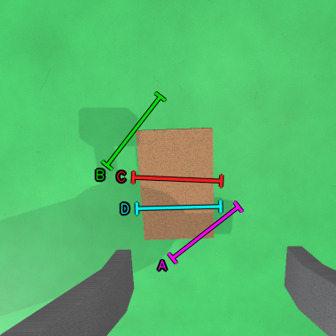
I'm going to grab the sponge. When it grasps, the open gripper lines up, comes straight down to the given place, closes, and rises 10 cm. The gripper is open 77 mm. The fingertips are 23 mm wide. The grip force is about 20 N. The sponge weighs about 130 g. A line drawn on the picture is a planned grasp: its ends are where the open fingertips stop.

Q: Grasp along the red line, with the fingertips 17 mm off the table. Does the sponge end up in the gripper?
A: Yes
